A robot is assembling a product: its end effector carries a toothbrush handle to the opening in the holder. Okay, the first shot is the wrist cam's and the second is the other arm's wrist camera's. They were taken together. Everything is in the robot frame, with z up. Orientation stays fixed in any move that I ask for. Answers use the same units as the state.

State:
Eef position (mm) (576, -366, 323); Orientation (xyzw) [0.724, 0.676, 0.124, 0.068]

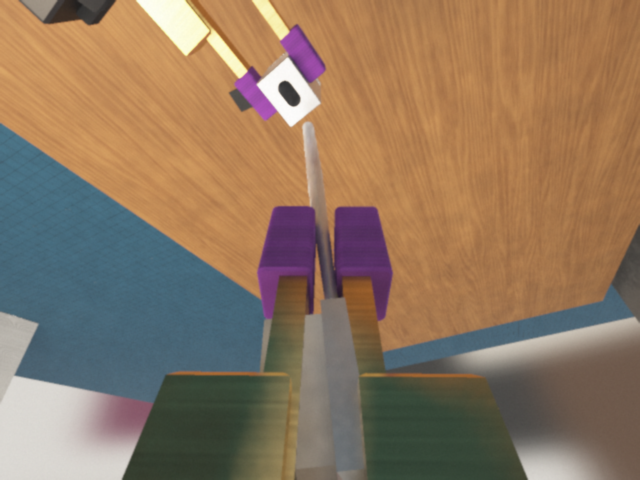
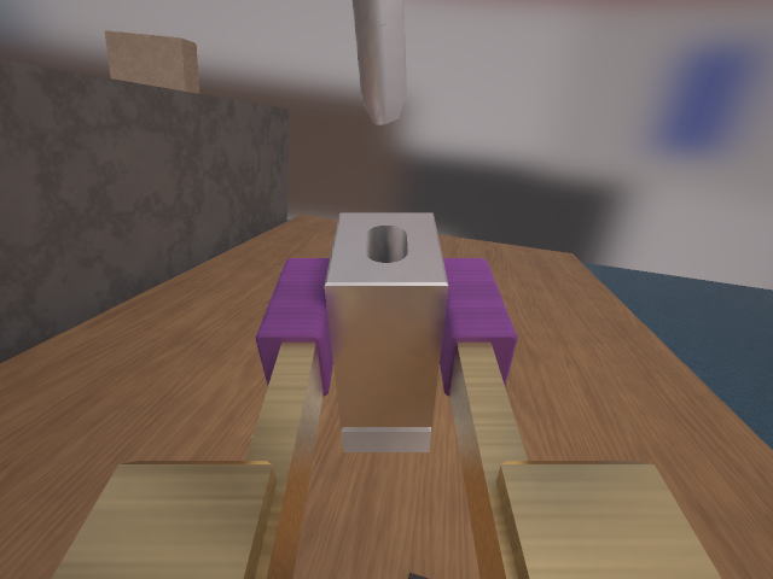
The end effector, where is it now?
(576, -366, 323)
